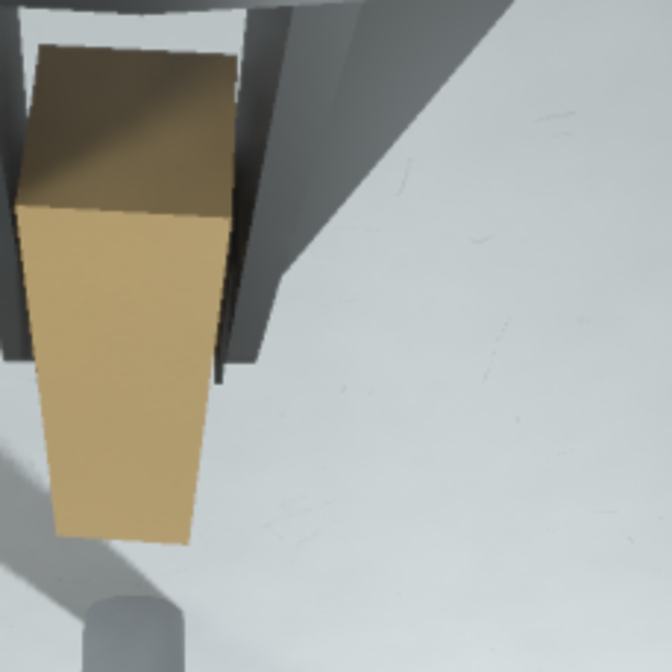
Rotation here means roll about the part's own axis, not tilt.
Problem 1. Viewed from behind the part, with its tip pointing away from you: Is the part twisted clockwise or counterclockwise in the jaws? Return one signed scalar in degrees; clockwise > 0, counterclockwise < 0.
+4
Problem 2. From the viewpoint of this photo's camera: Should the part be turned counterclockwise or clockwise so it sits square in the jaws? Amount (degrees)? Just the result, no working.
4° counterclockwise
